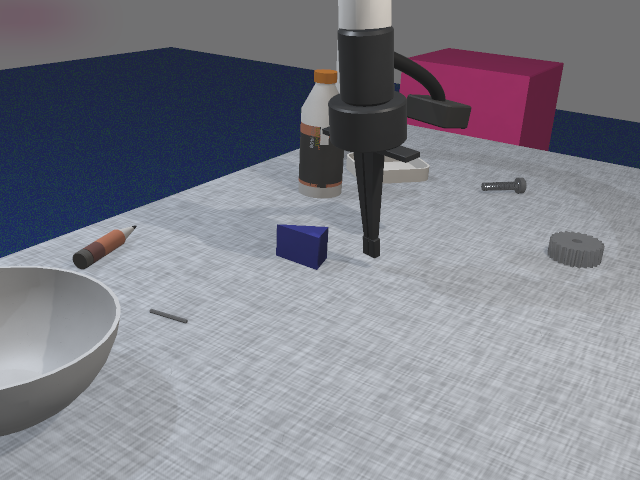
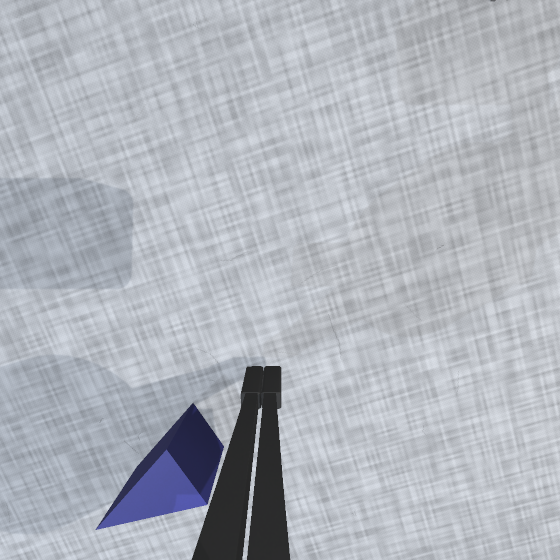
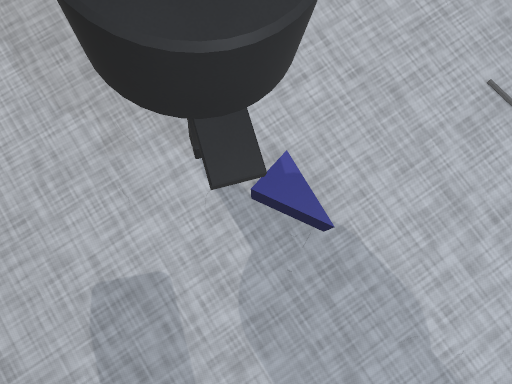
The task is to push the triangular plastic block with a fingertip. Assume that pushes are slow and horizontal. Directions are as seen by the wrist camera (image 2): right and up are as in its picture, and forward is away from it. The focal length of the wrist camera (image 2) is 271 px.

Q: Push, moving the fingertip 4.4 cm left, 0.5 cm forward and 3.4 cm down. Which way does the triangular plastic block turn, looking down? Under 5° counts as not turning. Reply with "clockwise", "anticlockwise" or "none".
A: anticlockwise
